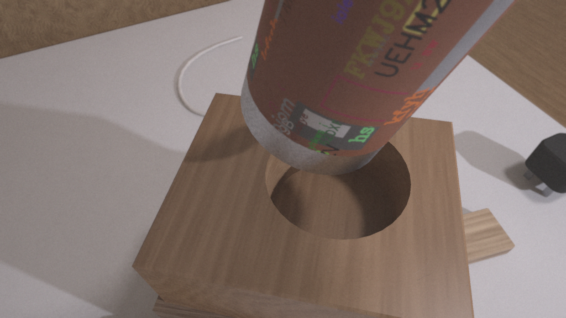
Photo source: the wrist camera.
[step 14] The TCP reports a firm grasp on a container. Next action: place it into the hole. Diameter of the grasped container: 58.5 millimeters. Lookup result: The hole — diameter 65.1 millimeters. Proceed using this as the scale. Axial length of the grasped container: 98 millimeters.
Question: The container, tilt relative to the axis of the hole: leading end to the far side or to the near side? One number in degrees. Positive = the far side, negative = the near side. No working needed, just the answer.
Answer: +3
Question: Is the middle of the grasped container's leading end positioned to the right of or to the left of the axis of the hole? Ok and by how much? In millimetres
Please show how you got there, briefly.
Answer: Leading end at [312, 112], hole at [337, 173]
Gap along the axis ≈ 31.2 mm
Pushed straight in, it lands at [310, 161]
Its miss has a component of 28.0 px left
Scale that way ≈ 2.19 px/mm
Offset = 28.0 / 2.19 = 12.8 mm
=> 12.8 mm left
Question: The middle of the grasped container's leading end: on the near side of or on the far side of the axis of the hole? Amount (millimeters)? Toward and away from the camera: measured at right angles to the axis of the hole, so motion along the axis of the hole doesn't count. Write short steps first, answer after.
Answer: Leading end at [312, 112], hole at [337, 173]
Gap along the axis ≈ 31.2 mm
Pushed straight in, it lands at [310, 161]
Its miss has a component of 9.3 px to the far side
Scale that way ≈ 1.73 px/mm
Offset = 9.3 / 1.73 = 5.4 mm
=> 5.4 mm to the far side
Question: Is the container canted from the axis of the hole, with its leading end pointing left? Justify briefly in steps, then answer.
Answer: Leading end at [312, 112]
30 mm back along its center line: [343, 56]
If it were straight, that would be at [316, 47]
The difference has a component of 28.1 px right
At about 3.05 px/mm, that's 28.1 / 3.05 = 9.2 mm
Its top leans asin(9.2 / 30) = 18° that way, so its leading end points left
=> Yes
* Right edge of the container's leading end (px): [375, 132]
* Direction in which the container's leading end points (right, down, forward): [-0.27, 0.51, 0.81]
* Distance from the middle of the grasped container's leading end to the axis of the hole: 13.9 mm
